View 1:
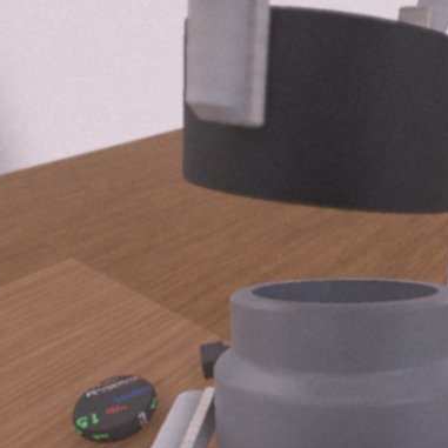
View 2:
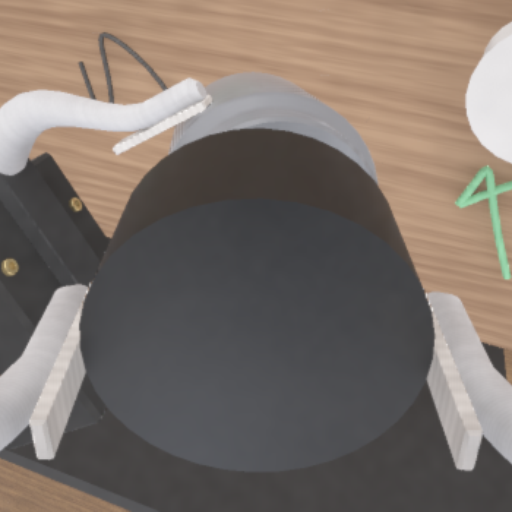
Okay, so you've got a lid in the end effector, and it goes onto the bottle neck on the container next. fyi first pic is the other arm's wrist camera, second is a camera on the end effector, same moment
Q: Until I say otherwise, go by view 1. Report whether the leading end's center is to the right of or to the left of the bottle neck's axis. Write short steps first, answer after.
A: Leading end at (323, 189), bottle neck at (344, 289)
Gap along the axis ≈ 21.9 mm
Pushed straight on, it lands at (325, 292)
Its miss has a component of 19.6 px to the left
Scale that way ≈ 4.51 px/mm
Offset = 19.6 / 4.51 = 4.3 mm
=> left

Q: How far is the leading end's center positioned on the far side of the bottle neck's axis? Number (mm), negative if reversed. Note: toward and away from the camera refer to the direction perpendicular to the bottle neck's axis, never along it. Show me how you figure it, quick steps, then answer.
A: View 1: leading end at (323, 189), bottle neck at (344, 289)
View 2: leading end at (257, 257), bottle neck at (279, 222)
Let g be the gap along the axis, d the offset away from view 1's camera, and s the offset to the right in view 1
s ≈ -4.3 mm
In view 1 it looks 21.0 mm out along the axis: 0.99 g + 0.12 d = 21.0
In view 2 it looks -6.6 mm across the axis (right is positive): 0.99 d + 0.16 s = -6.6
Solving: g = 21.9 mm, d = -6.0 mm
=> -6.0

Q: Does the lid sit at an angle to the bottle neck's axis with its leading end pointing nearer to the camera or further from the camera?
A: further

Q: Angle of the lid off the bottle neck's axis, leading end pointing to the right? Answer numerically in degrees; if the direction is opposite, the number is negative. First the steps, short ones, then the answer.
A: Leading end at (323, 189)
20 mm back along its center line: (334, 86)
If it were straight, that would be at (322, 90)
The difference has a component of 11.8 px to the right
At about 4.97 px/mm, that's 11.8 / 4.97 = 2.4 mm
Its rear end leans asin(2.4 / 20) = 7° that way, so its leading end points to the left
=> -7

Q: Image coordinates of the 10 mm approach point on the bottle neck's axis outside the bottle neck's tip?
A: (344, 245)

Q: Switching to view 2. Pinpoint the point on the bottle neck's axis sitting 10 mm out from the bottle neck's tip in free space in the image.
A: (284, 237)

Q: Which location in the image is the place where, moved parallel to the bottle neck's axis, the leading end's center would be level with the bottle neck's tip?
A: (248, 220)
